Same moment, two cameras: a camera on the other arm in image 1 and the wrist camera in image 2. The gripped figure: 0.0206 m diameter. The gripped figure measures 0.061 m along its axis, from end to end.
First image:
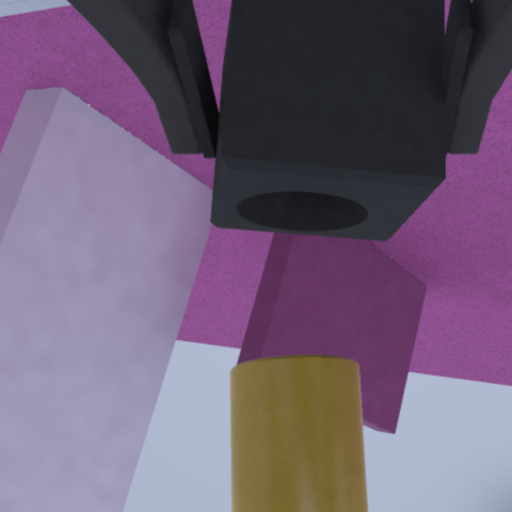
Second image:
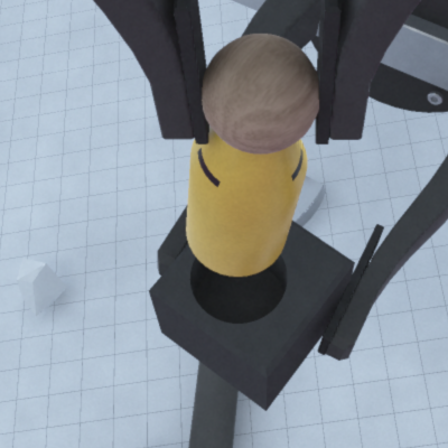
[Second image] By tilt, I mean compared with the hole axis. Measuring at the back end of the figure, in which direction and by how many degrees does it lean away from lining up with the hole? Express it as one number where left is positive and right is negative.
-5°
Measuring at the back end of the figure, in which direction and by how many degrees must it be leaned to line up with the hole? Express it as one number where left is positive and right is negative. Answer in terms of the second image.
+5°
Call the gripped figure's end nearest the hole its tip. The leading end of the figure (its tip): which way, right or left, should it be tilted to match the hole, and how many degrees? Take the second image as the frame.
Right, 5°
